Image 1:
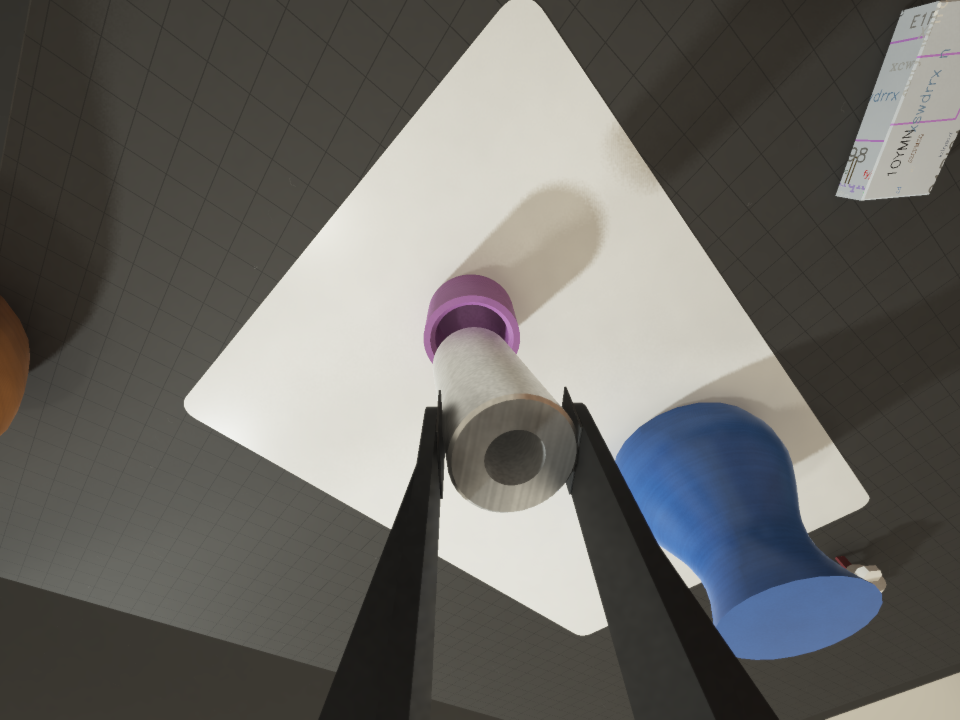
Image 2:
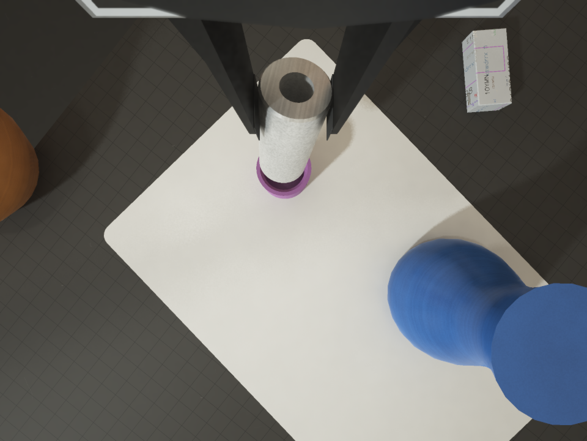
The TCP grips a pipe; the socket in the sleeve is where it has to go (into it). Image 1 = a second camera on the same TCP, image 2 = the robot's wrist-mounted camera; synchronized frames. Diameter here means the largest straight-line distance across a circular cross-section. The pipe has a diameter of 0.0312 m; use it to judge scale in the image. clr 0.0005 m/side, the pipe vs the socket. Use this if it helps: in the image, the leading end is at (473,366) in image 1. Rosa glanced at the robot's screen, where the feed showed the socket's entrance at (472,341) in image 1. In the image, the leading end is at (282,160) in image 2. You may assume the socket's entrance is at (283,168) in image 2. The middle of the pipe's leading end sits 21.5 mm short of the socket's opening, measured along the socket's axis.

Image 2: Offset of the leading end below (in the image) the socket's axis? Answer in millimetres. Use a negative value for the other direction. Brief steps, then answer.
Leading end at (282,160), socket at (283,168)
Gap along the axis ≈ 21.5 mm
Pushed straight in, it lands at (283,167)
Its miss has a component of 0.4 px up in the image
Scale that way ≈ 1.32 px/mm
Offset = 0.4 / 1.32 = 0.3 mm
So: -0.3
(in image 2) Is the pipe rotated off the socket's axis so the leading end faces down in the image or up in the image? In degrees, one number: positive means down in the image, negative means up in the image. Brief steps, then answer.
Leading end at (282,160)
50 mm back along its center line: (292,112)
If it were straight, that would be at (278,134)
The difference has a component of 23.5 px up in the image
At about 2.15 px/mm, that's 23.5 / 2.15 = 10.9 mm
Its rear end leans asin(10.9 / 50) = 13° that way, so its leading end points down in the image
So: 13
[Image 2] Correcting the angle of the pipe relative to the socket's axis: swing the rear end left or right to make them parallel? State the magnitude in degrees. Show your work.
Leading end at (282,160)
50 mm back along its center line: (292,112)
If it were straight, that would be at (278,134)
The difference has a component of 13.5 px right
At about 2.15 px/mm, that's 13.5 / 2.15 = 6.3 mm
Its rear end leans asin(6.3 / 50) = 7° that way, so its leading end points left
So: left, 7 degrees
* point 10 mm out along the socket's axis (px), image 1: (472,352)
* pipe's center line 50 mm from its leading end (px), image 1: (500,426)
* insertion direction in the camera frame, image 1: [-0.03, -0.50, 0.86]
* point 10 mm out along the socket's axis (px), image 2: (283,165)
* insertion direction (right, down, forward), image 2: [0.01, 0.00, 1.00]
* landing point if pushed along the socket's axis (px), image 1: (472,340)
